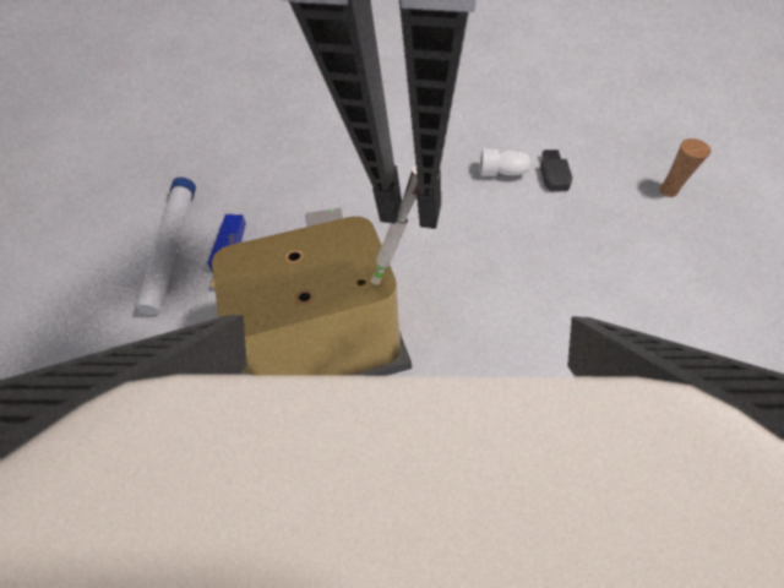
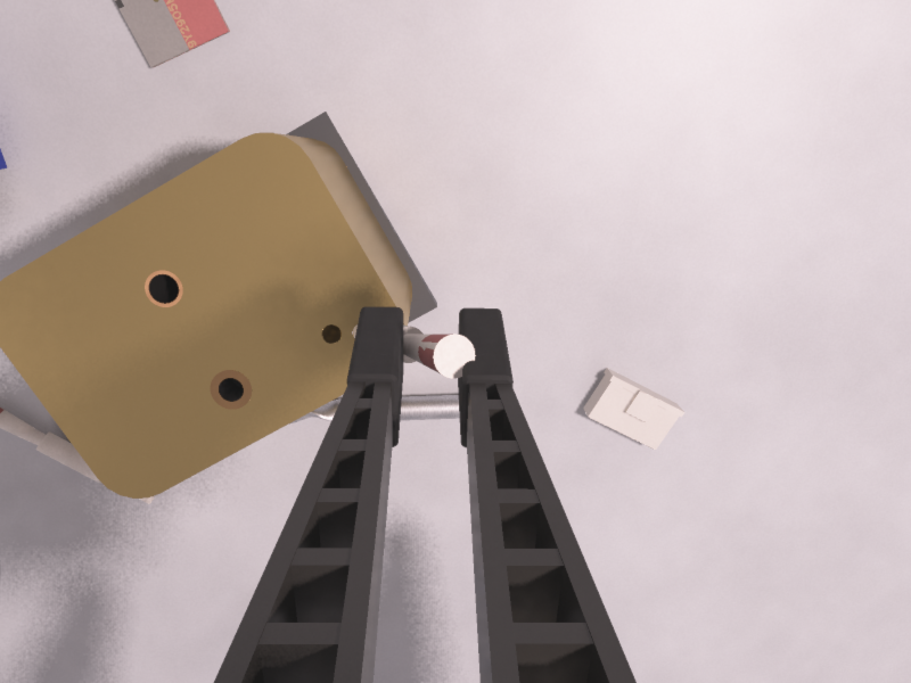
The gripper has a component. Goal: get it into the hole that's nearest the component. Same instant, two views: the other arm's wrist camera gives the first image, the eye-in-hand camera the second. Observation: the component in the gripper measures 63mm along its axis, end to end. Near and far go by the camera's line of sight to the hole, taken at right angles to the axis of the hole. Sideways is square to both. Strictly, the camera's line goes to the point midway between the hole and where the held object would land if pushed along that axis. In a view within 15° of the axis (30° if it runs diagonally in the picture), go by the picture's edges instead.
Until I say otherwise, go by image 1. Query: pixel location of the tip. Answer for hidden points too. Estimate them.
[375, 282]

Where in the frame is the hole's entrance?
[361, 282]

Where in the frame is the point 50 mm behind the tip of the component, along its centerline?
[409, 198]

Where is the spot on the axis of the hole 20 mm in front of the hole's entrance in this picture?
[357, 253]

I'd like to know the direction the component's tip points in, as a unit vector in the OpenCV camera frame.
[-0.31, 0.66, 0.68]

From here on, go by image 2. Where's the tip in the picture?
[360, 332]

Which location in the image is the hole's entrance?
[331, 334]

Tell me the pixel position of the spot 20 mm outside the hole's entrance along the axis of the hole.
[318, 357]

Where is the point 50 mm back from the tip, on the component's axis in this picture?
[427, 349]

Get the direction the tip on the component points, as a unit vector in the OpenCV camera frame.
[-0.34, -0.07, 0.94]

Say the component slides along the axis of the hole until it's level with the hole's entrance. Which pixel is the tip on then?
[361, 331]

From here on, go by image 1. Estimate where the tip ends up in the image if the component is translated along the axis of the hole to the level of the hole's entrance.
[375, 283]

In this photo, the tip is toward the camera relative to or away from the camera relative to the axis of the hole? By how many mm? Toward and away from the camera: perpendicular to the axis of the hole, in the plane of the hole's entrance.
toward, 1.7 mm

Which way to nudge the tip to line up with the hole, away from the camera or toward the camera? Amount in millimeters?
away, 1.7 mm

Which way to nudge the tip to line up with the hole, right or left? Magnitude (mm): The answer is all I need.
left, 6.6 mm

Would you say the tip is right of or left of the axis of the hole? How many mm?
right, 6.6 mm

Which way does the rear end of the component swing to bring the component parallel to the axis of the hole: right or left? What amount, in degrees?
left, 21 degrees

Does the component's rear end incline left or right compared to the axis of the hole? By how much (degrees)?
right, 21 degrees

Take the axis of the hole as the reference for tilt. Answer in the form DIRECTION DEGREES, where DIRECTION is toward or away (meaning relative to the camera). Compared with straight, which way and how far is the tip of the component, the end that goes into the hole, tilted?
toward 3

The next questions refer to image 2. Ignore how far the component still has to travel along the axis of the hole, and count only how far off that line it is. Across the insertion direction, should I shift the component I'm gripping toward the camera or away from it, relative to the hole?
I should shift it away from the camera.

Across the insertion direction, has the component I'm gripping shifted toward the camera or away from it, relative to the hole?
It has shifted toward the camera.
